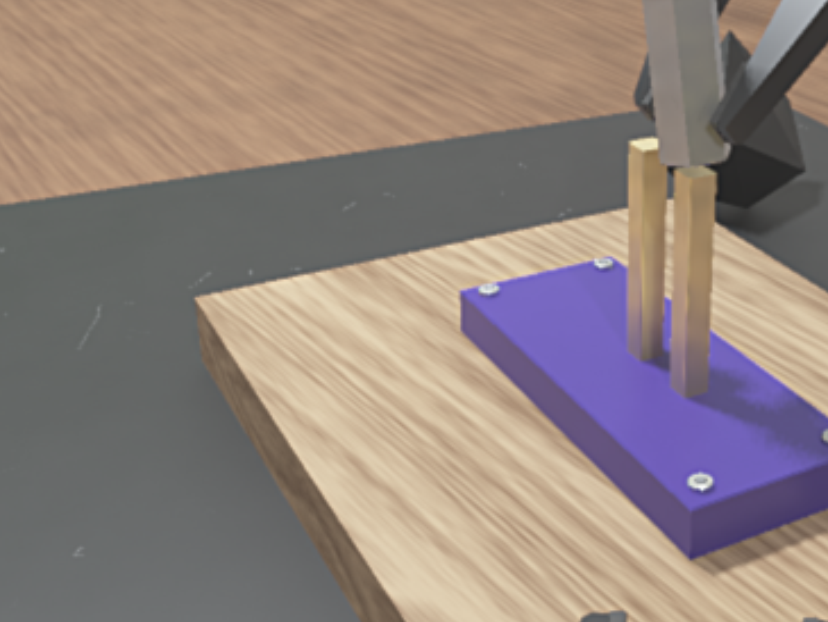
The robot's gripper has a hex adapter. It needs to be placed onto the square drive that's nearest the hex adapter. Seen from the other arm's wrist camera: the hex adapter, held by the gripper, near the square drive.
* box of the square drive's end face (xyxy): [673, 164, 716, 179]
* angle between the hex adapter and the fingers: 47°
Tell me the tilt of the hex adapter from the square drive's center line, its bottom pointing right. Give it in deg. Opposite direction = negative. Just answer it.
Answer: 7
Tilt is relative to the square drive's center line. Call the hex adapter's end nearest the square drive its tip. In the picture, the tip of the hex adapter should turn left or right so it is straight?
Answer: left
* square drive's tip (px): x=695, y=171
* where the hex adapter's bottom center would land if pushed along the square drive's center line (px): x=695, y=171
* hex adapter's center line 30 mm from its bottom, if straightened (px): x=699, y=13
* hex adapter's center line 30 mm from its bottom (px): x=680, y=11
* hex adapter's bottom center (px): x=695, y=157
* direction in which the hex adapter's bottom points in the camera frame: [0.09, 0.95, 0.28]
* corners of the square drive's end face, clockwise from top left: x=673, y=169, x=700, y=164, x=716, y=173, x=690, y=179
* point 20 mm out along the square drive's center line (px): x=698, y=77
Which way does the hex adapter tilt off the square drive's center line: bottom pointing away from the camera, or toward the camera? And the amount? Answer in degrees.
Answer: toward, 5°
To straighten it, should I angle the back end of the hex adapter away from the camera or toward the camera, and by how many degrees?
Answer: Toward the camera, 5 degrees
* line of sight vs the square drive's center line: 69°
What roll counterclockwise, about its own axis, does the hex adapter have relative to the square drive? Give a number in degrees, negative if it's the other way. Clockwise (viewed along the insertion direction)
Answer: 20
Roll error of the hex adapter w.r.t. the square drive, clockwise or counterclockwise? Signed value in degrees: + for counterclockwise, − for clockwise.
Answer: 20
